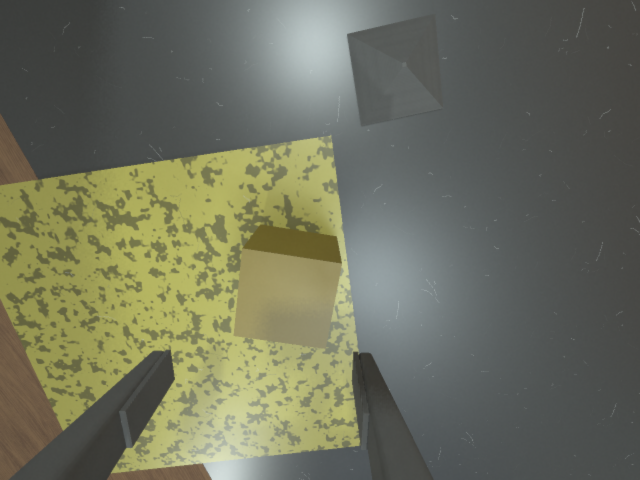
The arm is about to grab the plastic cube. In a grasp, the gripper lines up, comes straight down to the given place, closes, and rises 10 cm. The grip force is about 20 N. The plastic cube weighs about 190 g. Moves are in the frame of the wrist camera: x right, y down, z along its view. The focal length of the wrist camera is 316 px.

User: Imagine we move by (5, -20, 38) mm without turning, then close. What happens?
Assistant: The fingers miss it, and close on air.
